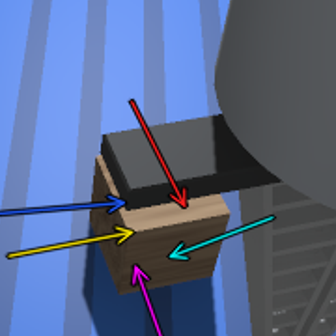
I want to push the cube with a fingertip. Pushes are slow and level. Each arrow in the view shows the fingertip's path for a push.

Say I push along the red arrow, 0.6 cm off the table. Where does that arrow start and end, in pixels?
From (131, 101) to (184, 205)

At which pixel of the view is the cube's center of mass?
(154, 216)

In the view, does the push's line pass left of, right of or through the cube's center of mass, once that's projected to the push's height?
Right of it

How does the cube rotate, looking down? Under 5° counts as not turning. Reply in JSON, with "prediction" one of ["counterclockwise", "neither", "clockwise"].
{"prediction": "clockwise"}
